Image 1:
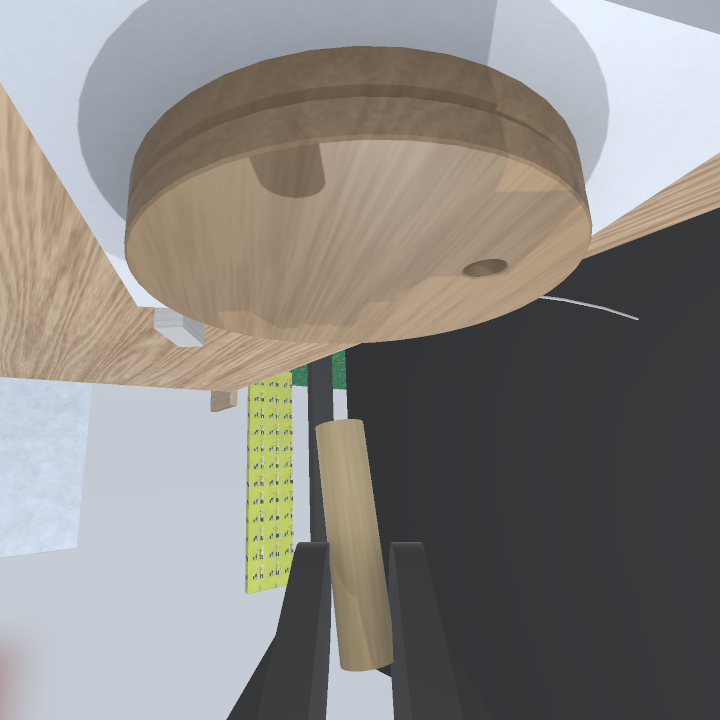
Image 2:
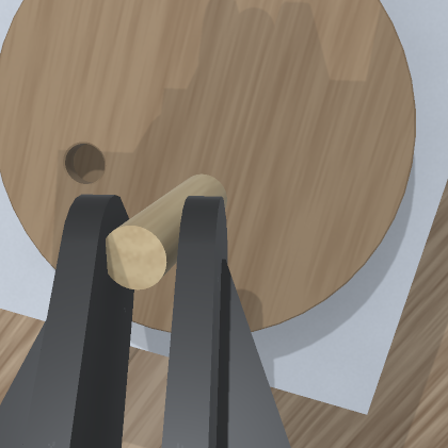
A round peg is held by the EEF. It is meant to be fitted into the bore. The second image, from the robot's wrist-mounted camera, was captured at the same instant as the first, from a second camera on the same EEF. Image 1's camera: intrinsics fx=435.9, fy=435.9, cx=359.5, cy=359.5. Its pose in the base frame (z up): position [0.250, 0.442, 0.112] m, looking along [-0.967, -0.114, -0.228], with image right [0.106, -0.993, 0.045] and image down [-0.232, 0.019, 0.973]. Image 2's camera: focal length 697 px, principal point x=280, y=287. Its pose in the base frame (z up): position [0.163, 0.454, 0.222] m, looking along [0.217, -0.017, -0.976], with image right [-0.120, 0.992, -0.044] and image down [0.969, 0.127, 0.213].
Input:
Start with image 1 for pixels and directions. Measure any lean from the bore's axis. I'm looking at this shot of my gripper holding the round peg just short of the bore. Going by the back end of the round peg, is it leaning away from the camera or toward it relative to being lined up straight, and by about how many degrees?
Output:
Toward the camera, 6°
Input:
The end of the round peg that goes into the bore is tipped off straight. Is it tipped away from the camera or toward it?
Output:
away
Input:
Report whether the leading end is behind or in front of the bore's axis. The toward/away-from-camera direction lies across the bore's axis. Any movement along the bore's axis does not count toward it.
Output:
In front
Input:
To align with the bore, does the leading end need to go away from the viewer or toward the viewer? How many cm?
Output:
0.8 cm away
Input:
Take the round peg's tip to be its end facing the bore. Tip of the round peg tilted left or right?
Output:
Left
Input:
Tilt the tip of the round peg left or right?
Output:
Right
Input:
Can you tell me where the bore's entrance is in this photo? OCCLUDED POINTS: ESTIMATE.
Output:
x=485, y=269
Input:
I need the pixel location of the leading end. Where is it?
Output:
x=339, y=425
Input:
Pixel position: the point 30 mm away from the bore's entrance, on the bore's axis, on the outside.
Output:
x=503, y=423
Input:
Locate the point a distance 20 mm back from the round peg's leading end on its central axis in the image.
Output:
x=355, y=551
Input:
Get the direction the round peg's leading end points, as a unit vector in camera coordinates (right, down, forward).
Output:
[-0.14, -0.93, 0.34]
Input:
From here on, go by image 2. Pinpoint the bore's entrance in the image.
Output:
x=84, y=164
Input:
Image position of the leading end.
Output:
x=203, y=198
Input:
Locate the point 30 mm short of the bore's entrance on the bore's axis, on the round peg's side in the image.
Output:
x=26, y=171
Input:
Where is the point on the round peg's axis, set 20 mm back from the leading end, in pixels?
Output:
x=168, y=228
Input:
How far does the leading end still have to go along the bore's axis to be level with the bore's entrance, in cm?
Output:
2.9 cm
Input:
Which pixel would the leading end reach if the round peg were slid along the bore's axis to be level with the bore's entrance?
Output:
x=224, y=185
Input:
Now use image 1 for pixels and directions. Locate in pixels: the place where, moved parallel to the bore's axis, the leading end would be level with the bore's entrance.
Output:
x=333, y=266
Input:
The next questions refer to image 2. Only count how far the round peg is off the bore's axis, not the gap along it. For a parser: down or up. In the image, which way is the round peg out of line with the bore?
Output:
down
